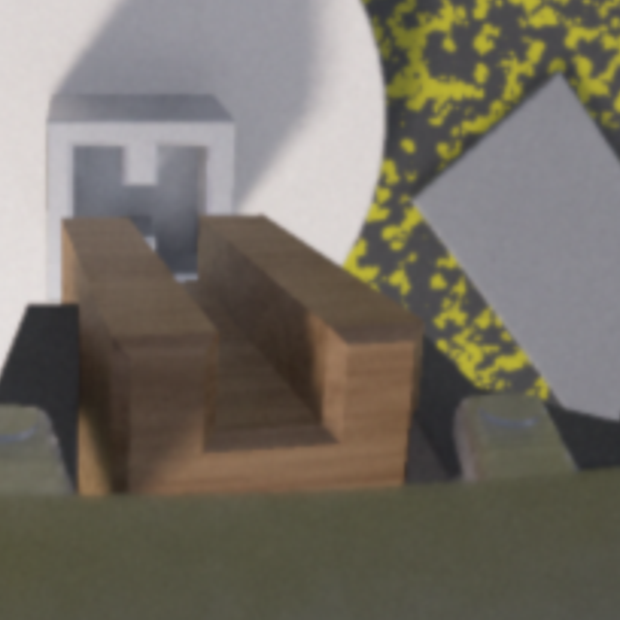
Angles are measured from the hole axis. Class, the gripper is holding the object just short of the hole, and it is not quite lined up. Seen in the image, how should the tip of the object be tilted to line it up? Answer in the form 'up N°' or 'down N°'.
up 5°
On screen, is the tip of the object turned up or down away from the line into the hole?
down
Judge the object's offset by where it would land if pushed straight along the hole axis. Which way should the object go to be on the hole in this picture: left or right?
right
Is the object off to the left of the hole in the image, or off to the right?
It's off to the left.
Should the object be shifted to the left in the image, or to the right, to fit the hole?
It should be shifted to the right.
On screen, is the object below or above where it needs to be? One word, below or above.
above
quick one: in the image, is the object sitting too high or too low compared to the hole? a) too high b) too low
a
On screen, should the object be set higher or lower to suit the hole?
lower
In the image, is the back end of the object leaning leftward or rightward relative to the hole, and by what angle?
Rightward, 5°
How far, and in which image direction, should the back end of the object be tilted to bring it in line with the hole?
5° to the left
